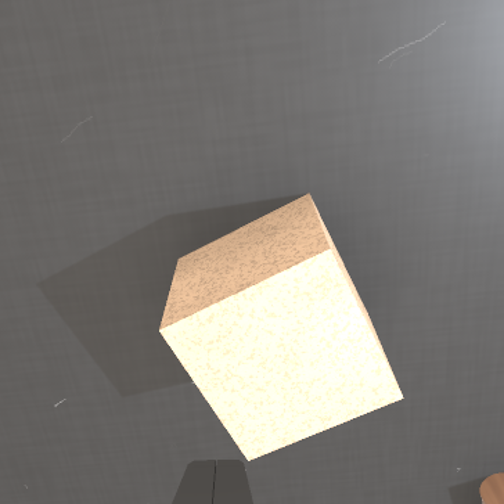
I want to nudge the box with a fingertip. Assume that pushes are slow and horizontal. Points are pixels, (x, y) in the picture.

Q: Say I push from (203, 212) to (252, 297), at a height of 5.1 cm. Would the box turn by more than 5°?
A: No
